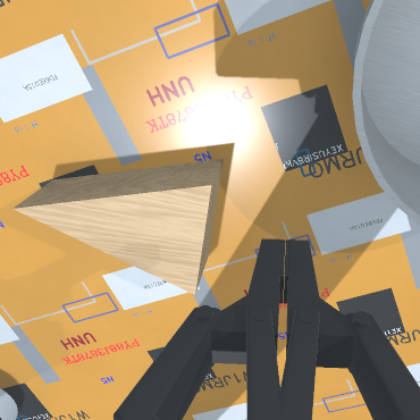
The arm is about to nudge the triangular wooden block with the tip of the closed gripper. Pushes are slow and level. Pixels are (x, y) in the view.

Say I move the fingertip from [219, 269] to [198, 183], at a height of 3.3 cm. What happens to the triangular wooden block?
It slides, and turns counterclockwise by about 15° (seen from above).
